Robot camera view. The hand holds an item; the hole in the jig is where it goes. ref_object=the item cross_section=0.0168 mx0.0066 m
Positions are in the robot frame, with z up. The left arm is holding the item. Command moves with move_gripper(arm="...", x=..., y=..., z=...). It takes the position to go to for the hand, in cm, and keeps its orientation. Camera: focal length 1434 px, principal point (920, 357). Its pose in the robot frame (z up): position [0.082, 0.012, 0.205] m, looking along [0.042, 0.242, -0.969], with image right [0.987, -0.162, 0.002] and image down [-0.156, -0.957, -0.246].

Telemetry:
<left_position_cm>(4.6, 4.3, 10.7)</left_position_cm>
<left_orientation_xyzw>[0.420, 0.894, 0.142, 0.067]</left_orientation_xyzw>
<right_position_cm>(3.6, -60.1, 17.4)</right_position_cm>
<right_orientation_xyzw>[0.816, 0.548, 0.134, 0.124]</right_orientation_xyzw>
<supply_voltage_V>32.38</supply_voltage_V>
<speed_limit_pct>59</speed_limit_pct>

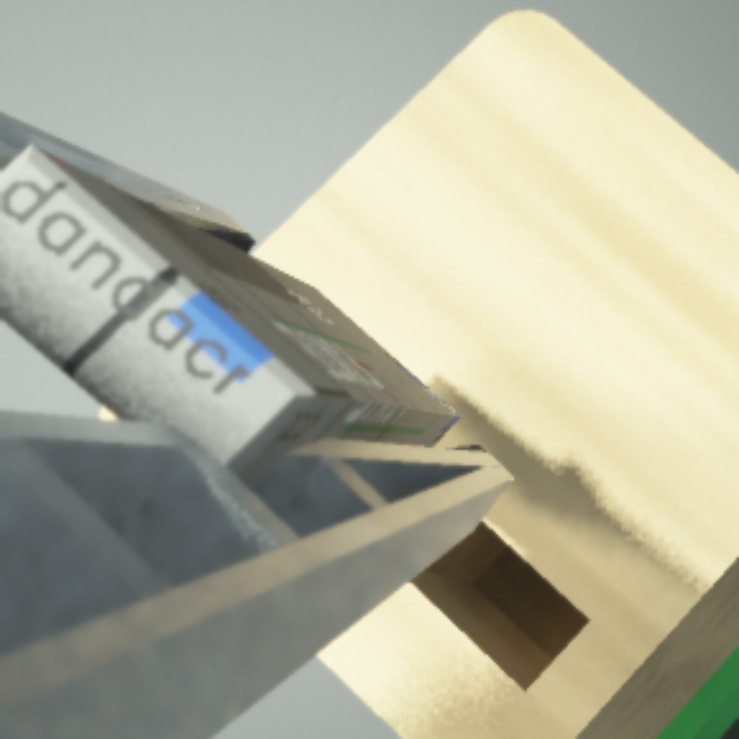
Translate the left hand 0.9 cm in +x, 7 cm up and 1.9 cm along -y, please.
move_gripper(arm="left", x=5.5, y=2.4, z=17.7)
